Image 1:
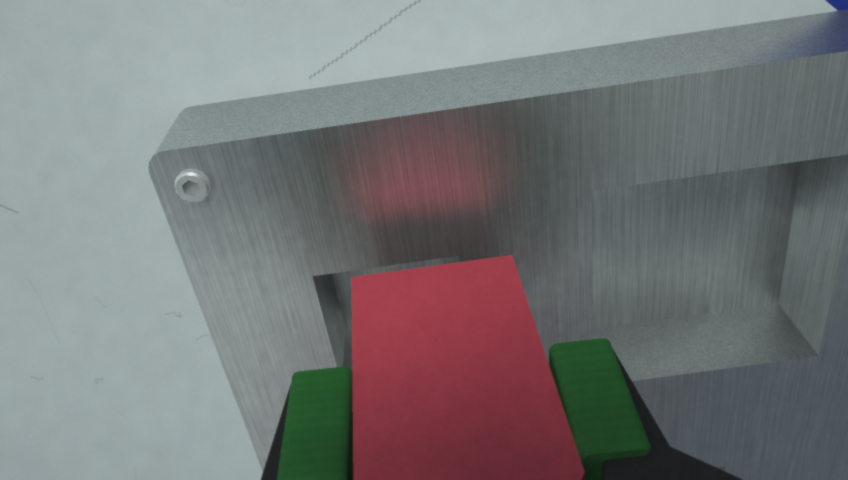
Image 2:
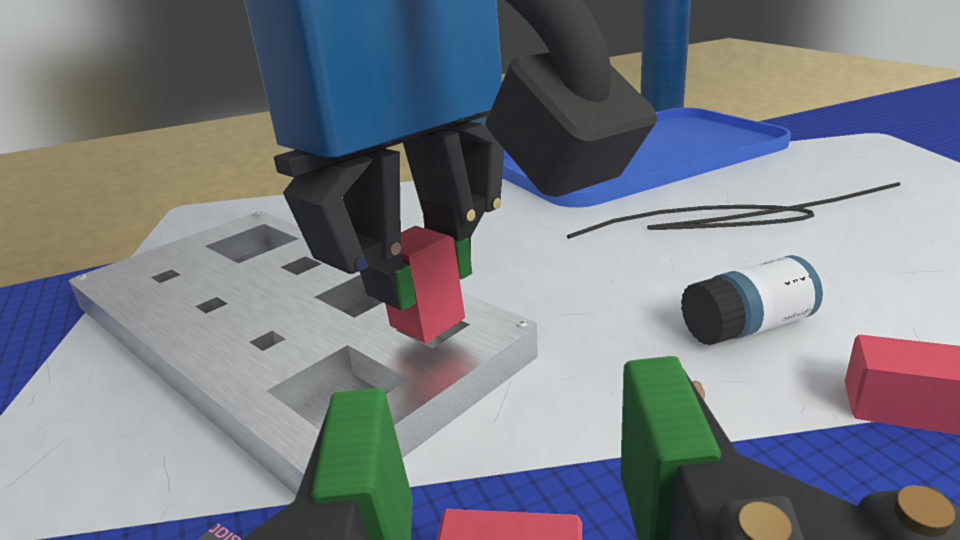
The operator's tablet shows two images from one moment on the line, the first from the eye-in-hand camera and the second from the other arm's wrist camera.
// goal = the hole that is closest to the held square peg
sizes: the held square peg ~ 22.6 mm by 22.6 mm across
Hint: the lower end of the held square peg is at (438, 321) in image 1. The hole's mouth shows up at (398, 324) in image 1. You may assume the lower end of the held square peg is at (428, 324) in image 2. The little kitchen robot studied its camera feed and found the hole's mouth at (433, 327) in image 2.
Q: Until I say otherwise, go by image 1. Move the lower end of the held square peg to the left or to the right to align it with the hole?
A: left
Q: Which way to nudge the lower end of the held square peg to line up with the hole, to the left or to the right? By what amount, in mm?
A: left, 6 mm
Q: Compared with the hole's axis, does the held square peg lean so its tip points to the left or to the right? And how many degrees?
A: left, 2 degrees
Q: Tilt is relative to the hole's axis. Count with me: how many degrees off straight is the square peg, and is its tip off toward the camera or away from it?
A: 2 degrees, toward the camera.
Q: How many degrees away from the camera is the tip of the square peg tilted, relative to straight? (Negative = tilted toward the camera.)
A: -2°
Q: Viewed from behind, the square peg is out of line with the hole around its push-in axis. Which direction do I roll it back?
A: Counterclockwise
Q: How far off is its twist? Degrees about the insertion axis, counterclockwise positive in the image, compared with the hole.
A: -2
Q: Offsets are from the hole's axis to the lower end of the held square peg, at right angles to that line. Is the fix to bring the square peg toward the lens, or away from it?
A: Away from the lens, 5 mm.
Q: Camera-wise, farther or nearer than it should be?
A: Nearer
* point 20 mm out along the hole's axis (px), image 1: (400, 415)
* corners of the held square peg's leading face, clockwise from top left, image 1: (361, 277), (502, 258), (507, 361), (380, 379)
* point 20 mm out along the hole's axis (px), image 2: (428, 287)
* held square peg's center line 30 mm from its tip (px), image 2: (416, 260)
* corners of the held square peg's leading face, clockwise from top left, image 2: (394, 327), (429, 306), (461, 320), (425, 343)
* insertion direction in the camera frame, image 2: [0.07, 0.89, 0.46]
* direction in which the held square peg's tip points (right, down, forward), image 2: [0.12, 0.88, 0.46]
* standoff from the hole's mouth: 7 mm
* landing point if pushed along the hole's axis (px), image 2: (429, 338)
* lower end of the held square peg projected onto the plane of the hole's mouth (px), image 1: (435, 294)
